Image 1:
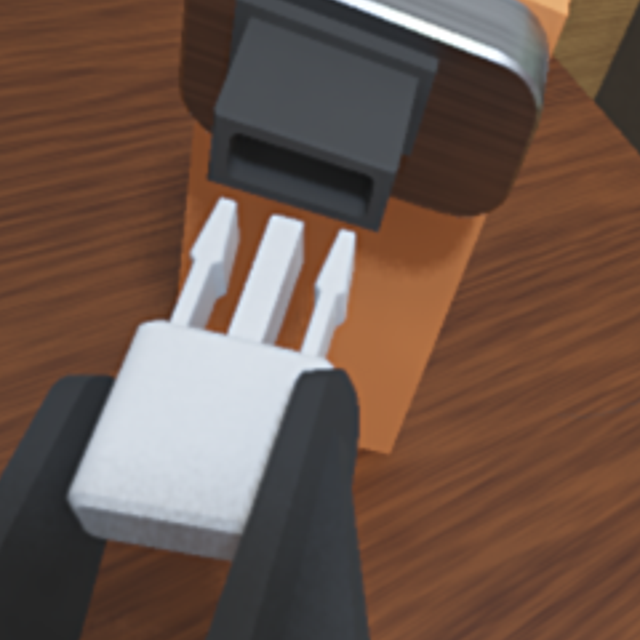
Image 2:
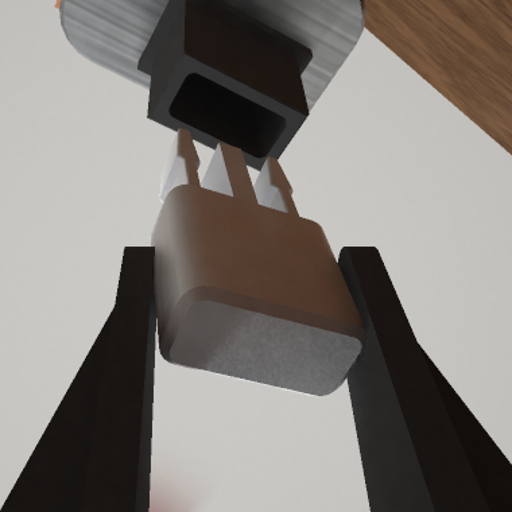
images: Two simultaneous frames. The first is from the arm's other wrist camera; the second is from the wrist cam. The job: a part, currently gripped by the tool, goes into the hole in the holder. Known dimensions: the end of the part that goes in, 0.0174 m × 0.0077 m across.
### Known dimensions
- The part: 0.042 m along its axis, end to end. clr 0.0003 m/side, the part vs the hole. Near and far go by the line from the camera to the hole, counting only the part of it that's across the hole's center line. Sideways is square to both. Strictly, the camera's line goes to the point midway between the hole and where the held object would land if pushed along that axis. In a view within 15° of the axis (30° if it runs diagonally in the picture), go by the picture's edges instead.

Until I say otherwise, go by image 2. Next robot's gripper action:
Tilt the part's tail end 6° left and 4° to the far side, pivoting on its leading end. Turn it 7° clockwise, as seen from its tail end. Move the part 1.7 mm right and 1.3 mm to the near side. Then guide it straight in.
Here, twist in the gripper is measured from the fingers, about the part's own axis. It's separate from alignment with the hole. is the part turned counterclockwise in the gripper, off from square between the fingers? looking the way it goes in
no
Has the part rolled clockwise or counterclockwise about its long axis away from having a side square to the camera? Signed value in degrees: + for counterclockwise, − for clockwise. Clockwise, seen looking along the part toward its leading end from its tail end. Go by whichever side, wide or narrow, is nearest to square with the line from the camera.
-35
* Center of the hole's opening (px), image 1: (301, 177)
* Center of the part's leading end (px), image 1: (289, 235)
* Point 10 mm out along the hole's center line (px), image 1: (285, 230)
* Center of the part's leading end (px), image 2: (219, 166)
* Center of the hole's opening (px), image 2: (228, 117)
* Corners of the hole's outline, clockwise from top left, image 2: (190, 69), (290, 120), (263, 160), (165, 113)
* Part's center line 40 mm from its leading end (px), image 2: (263, 339)
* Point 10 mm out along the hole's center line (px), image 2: (230, 149)
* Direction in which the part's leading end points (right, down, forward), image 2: [-0.08, -0.61, 0.79]
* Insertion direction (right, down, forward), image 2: [0.01, -0.67, 0.74]
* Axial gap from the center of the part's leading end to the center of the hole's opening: 12.5 mm
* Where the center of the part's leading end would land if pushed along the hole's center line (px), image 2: (217, 125)
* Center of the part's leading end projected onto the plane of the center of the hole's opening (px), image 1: (309, 168)
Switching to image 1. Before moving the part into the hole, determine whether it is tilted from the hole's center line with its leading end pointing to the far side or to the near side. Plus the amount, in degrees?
Near side, 7°
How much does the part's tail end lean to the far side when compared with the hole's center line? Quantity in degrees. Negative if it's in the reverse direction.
7
